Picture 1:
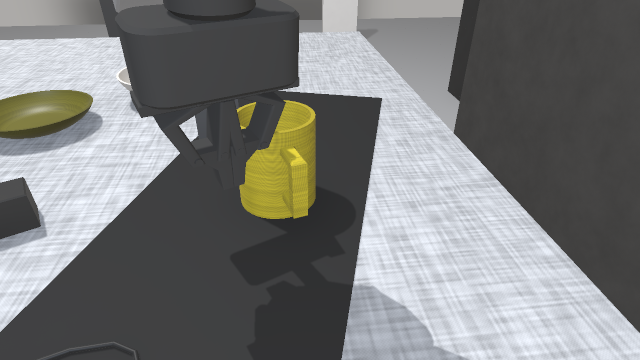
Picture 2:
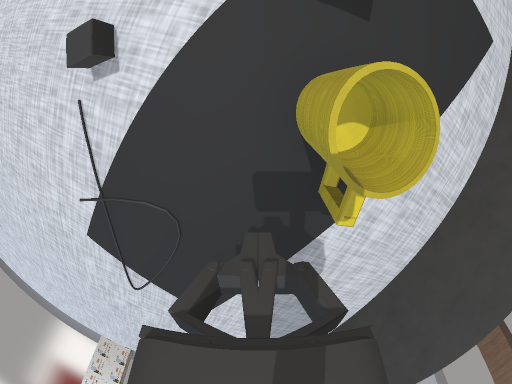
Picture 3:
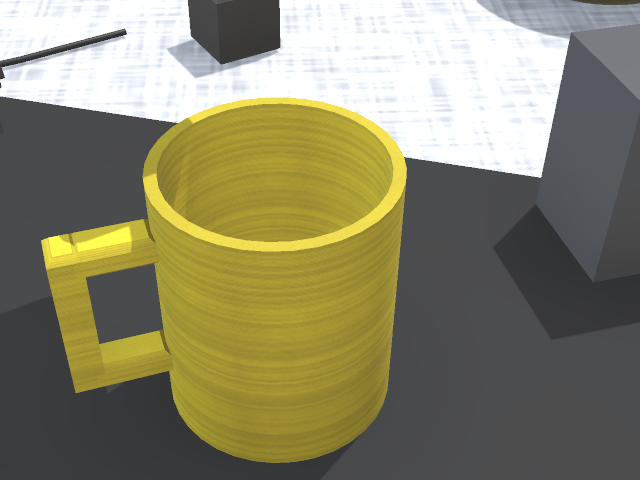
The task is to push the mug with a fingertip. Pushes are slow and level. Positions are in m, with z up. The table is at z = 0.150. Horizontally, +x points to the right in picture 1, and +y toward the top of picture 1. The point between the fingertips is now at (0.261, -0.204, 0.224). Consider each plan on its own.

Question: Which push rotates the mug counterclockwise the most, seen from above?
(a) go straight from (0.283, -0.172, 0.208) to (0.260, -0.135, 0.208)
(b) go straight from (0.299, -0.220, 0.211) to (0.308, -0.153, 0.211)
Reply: (b)
